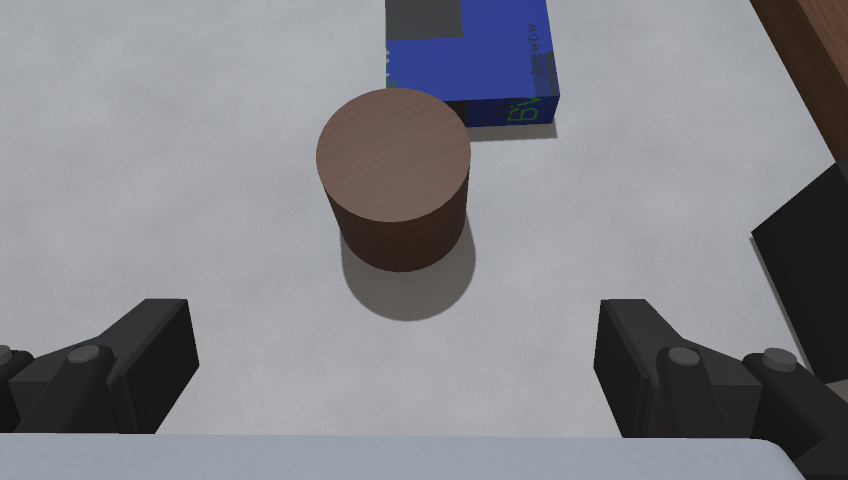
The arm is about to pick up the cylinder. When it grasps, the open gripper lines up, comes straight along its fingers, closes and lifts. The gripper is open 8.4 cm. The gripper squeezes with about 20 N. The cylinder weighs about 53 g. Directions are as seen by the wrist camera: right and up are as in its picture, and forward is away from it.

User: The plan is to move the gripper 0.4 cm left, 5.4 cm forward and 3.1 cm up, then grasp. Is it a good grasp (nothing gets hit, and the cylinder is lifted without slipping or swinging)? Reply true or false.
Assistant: false

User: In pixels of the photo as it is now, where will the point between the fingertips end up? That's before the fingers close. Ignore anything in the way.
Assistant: (388, 202)

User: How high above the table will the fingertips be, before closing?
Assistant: 5.0 cm
